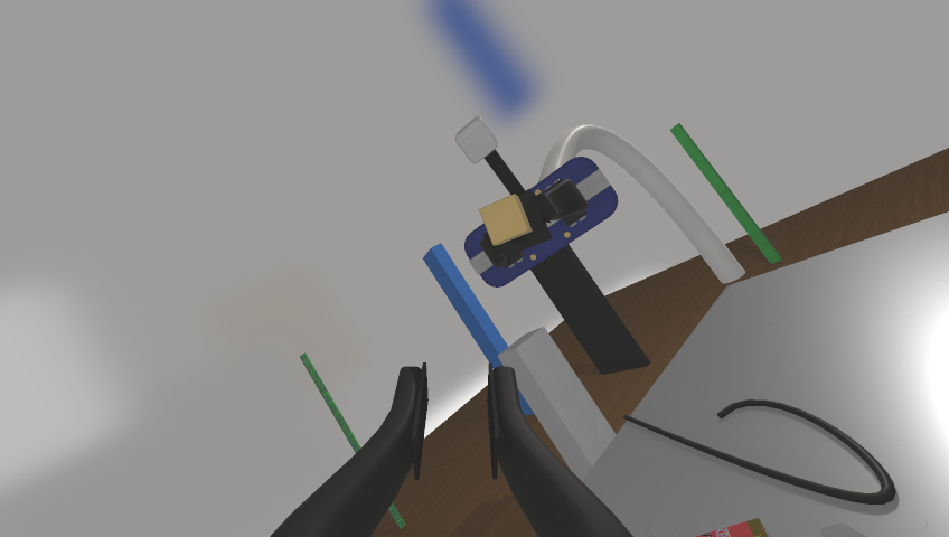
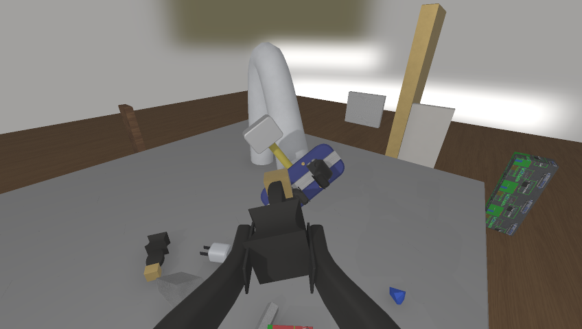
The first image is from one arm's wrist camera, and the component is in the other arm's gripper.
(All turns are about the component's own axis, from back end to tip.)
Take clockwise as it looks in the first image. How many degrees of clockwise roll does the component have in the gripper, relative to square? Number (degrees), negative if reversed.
12.5
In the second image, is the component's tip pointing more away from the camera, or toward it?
away
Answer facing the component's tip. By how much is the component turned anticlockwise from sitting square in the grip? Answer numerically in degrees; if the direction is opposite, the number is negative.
-12.5
